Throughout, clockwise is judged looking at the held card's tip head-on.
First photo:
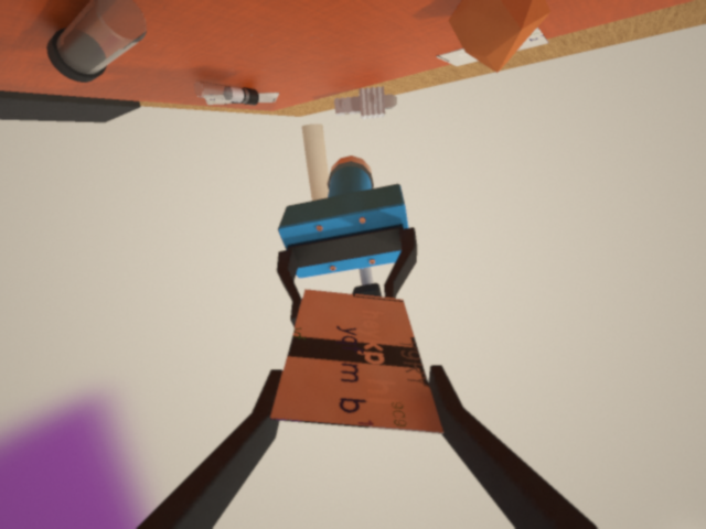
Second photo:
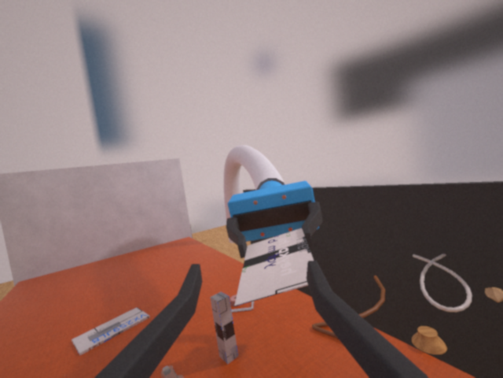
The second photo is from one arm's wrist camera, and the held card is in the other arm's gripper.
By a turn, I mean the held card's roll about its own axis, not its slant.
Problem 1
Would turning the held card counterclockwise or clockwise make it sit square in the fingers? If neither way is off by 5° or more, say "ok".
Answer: Clockwise
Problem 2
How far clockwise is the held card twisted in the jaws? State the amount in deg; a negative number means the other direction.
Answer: -8.5
